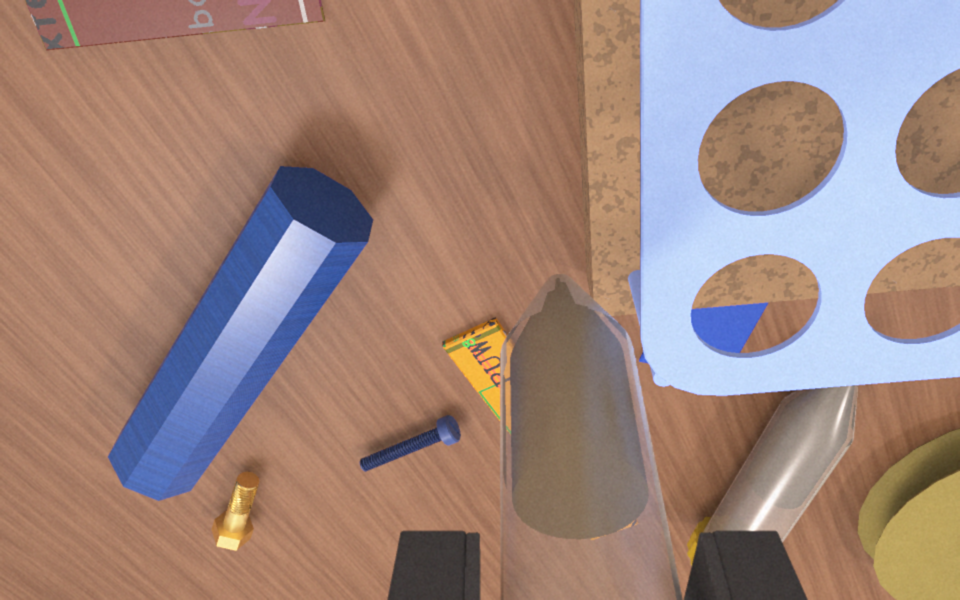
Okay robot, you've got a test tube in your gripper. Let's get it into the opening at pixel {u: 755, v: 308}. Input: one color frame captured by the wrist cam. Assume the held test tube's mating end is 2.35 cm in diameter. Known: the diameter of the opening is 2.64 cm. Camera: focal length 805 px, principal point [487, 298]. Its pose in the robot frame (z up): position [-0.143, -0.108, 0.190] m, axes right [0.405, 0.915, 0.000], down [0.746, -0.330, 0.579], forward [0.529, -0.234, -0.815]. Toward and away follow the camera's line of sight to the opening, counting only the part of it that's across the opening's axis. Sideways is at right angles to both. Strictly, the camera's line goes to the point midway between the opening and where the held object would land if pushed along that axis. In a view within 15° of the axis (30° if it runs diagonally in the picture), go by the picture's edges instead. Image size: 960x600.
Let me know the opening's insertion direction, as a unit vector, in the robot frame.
[0.00, 0.00, -1.00]
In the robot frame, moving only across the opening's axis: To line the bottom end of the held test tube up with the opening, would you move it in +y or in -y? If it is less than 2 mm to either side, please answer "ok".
+y
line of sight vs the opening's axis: 40°
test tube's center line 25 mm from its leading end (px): [567, 373]
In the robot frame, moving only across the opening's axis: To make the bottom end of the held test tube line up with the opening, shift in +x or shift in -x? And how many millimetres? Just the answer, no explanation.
23.7 mm +x
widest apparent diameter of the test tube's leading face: 30 px
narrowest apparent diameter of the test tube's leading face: 23 px
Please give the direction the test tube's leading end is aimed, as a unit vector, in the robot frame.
[-0.04, 0.03, -1.00]
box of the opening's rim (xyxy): [691, 254, 821, 358]
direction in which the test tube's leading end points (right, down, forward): [0.01, -0.62, 0.78]
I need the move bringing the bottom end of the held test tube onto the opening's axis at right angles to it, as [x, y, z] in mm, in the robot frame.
[23.7, 34.3, 0.0]
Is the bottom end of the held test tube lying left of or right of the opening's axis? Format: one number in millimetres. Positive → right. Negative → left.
-35.7
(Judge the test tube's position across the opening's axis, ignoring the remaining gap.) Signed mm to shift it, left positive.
-35.7 mm
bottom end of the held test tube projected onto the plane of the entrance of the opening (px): [558, 276]
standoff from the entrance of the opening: 3.2 mm
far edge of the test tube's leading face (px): [563, 296]
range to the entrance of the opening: 17.4 cm
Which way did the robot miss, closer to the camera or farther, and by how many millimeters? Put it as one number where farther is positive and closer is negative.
-21.6 mm
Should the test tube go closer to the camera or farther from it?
Farther
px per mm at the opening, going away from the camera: 3.8
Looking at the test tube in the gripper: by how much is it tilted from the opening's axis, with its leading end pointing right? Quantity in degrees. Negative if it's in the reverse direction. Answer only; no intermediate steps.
2
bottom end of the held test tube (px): [559, 285]
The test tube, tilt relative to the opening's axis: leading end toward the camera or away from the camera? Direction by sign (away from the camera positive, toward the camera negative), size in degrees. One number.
-3
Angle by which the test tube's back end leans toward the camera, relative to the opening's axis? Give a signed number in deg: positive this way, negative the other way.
-3
